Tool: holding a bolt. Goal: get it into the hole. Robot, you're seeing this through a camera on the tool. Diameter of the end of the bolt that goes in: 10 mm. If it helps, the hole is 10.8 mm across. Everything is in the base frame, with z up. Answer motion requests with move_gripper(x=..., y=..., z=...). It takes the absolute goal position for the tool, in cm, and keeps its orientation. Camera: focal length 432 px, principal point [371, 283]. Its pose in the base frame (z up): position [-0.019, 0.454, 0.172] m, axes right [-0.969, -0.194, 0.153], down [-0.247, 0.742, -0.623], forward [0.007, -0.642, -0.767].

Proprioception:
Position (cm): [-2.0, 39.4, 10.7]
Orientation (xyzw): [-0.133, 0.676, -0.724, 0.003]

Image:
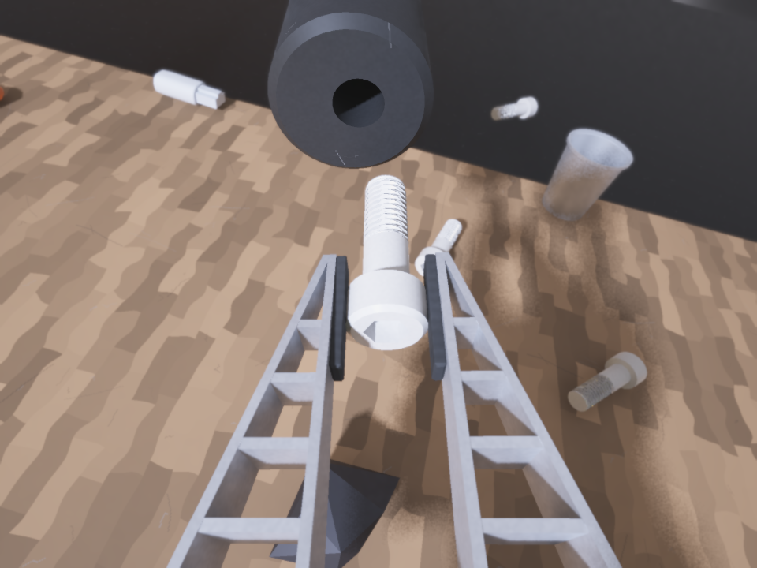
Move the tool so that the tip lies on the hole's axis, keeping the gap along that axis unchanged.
move_gripper(x=-1.1, y=39.7, z=12.7)
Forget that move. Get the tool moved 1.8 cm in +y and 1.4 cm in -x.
move_gripper(x=-3.4, y=41.2, z=10.7)
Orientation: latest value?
[-0.133, 0.676, -0.724, 0.003]
